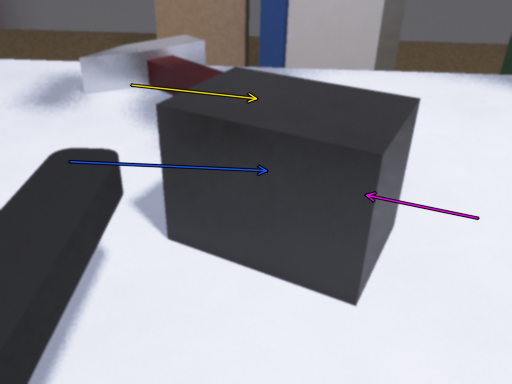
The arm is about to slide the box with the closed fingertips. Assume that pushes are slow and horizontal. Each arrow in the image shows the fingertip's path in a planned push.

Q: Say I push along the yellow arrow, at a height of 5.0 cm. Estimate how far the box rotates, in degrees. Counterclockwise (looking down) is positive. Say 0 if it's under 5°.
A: -19
